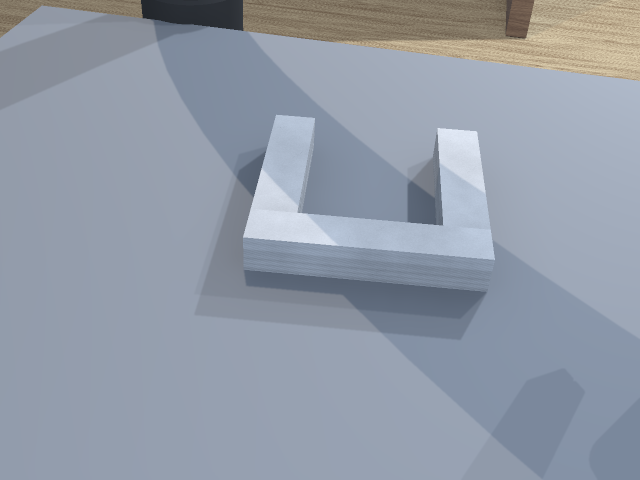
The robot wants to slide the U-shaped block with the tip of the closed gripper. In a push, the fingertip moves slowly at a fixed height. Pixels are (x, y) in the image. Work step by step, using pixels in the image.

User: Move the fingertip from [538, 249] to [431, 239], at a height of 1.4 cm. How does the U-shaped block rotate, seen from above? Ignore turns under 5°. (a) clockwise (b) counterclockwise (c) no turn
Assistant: Center of mass: [370, 206]
Looking along the push, its line passes 2.9 cm left of the center of mass.
Pushing on the left turns it clockwise.
Answer: a
